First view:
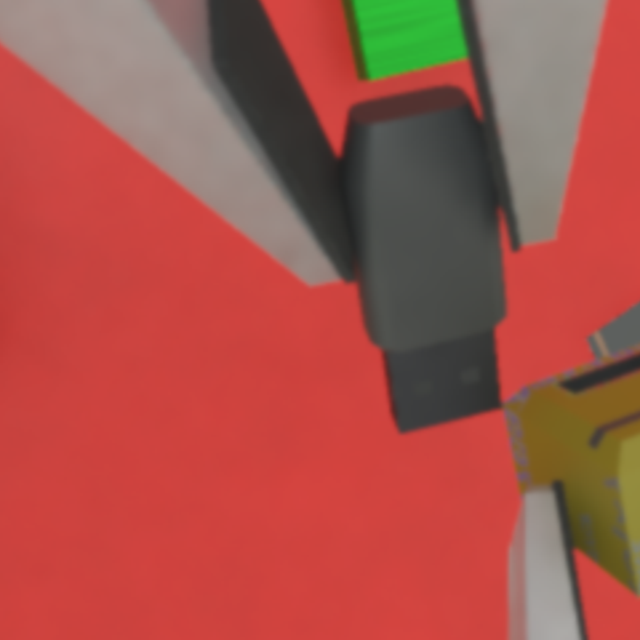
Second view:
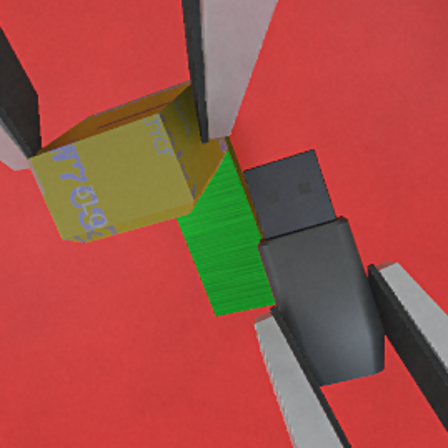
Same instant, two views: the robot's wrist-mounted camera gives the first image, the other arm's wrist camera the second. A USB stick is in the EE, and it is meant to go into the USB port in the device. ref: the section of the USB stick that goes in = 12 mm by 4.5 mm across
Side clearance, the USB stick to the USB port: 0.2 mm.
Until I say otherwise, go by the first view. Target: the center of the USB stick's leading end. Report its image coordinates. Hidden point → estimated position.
[446, 412]

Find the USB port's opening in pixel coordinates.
[610, 372]

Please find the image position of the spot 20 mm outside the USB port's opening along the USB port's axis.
[582, 205]

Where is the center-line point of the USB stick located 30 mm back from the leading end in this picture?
[416, 167]

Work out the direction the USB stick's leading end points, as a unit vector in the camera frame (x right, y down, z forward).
[0.11, 0.85, 0.51]

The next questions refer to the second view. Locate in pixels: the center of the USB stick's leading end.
[278, 159]

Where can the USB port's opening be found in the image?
[165, 191]

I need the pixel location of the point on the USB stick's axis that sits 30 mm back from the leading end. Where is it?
[335, 334]

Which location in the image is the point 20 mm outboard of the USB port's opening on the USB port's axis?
[207, 291]

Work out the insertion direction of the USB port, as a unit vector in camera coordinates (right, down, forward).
[-0.38, -0.91, -0.19]

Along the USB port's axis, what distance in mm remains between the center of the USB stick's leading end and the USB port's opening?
1.1 mm

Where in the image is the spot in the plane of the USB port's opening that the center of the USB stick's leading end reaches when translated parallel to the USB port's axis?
[276, 153]

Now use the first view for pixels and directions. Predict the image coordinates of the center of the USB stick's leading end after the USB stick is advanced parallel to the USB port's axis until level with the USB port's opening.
[448, 421]

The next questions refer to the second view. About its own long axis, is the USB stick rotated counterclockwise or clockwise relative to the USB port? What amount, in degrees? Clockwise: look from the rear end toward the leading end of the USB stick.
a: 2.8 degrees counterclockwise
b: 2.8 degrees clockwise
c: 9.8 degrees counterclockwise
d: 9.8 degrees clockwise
d

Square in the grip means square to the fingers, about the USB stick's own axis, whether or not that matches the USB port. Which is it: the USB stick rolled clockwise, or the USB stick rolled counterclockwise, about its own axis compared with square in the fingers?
counterclockwise

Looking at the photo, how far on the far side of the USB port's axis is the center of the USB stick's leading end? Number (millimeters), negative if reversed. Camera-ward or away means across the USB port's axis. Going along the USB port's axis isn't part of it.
-3.4

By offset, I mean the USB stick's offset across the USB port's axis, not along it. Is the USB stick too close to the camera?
Yes.

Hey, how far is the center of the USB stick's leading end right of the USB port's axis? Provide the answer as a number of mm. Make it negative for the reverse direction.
19.5

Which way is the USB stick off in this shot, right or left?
It's off to the right.

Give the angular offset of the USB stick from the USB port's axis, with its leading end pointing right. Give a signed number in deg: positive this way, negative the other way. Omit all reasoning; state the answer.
3.8

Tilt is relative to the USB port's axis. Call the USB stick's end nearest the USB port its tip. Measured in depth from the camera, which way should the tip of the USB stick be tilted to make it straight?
Toward the camera

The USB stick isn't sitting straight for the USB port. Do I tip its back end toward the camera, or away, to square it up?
Away
